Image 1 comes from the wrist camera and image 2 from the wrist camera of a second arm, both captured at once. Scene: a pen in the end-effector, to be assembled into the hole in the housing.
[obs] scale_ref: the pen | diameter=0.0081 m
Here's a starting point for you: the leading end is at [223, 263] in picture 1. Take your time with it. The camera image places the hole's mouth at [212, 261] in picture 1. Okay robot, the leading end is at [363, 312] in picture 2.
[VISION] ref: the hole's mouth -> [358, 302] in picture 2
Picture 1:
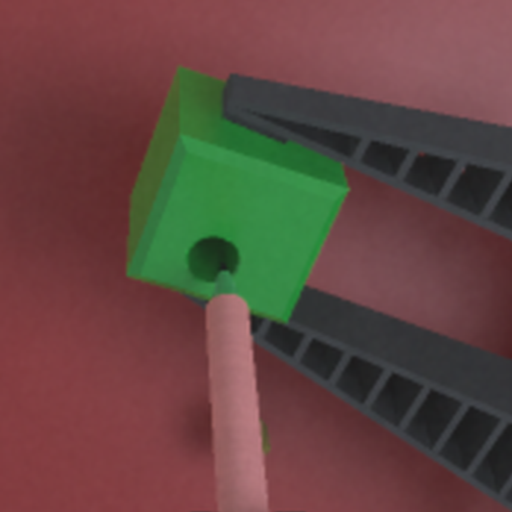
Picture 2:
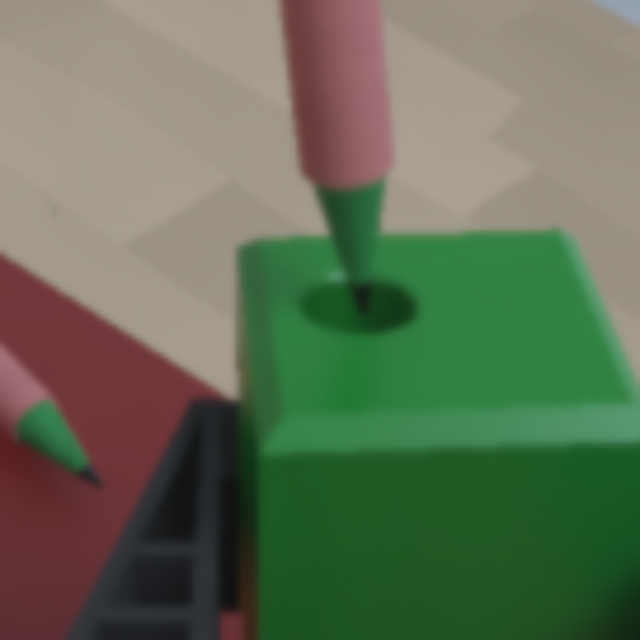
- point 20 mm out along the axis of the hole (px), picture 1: [215, 312]

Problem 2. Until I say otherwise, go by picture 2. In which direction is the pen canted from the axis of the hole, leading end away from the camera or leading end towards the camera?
away
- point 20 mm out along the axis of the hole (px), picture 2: [364, 94]
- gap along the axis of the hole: 0 mm
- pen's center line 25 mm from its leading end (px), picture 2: [336, 57]

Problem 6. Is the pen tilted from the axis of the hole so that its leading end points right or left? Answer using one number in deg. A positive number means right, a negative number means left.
7

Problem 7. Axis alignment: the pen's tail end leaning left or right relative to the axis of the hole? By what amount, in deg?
left, 7 deg
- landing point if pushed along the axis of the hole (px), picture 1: [223, 263]
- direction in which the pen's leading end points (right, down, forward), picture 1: [-0.02, -0.65, 0.76]

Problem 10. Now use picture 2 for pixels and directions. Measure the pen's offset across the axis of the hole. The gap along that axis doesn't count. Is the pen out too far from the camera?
No
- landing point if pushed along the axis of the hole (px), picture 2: [363, 314]

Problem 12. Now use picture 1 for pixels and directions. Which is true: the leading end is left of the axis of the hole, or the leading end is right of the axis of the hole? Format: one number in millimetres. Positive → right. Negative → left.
2

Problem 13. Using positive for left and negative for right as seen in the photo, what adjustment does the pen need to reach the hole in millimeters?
+2 mm
